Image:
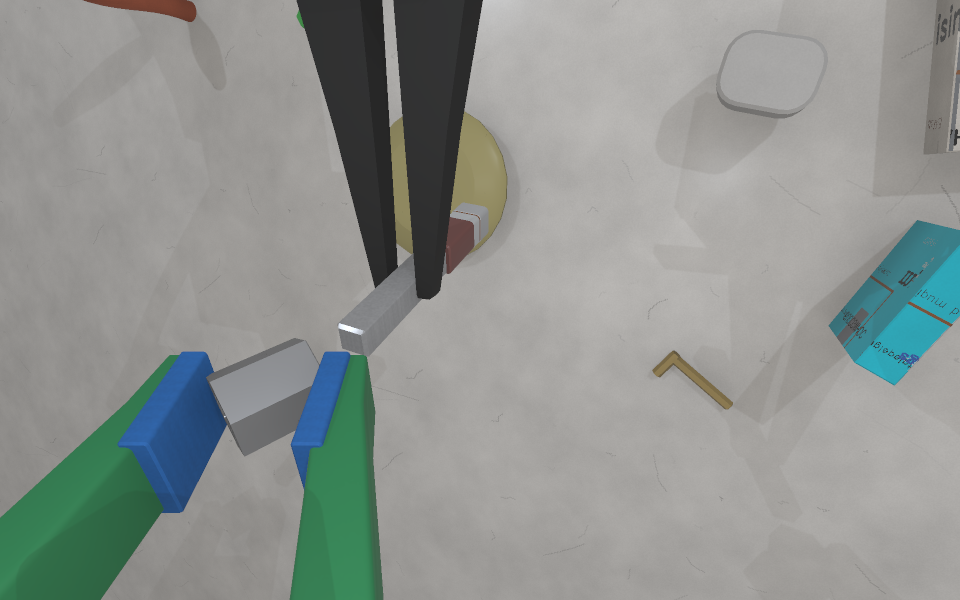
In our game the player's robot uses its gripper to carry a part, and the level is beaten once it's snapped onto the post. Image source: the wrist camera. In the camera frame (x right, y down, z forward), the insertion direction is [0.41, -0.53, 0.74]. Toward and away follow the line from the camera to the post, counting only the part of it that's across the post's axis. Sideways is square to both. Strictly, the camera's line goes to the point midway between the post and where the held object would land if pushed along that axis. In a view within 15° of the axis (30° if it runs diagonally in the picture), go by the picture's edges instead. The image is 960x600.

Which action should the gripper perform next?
Swing the part's tail end 20° down in the image and 20° closer to the camera, pivoting on its leading end. Move the part 1.1 mm down in the image and 1.1 mm closer to the camera. Then guide it straight on.

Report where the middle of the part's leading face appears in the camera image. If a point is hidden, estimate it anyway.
(315, 372)

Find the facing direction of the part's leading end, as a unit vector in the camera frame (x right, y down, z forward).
[0.79, -0.38, 0.49]

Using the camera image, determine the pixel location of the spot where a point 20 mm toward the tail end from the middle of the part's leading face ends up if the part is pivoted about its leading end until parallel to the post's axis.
(261, 426)

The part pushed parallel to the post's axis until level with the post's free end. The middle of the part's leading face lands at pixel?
(347, 341)
